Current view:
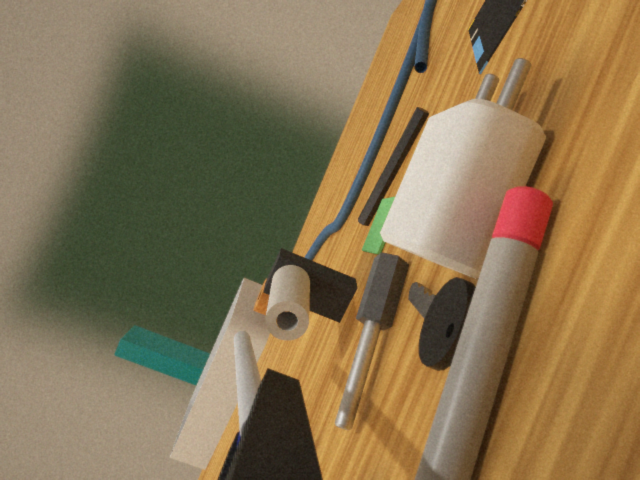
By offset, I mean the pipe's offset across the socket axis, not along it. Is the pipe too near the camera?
No
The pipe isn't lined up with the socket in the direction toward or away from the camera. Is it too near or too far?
Too far
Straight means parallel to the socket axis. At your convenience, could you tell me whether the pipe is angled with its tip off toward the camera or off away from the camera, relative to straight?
Away
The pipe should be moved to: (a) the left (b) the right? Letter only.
b
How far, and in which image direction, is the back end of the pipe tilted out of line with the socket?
5° to the right
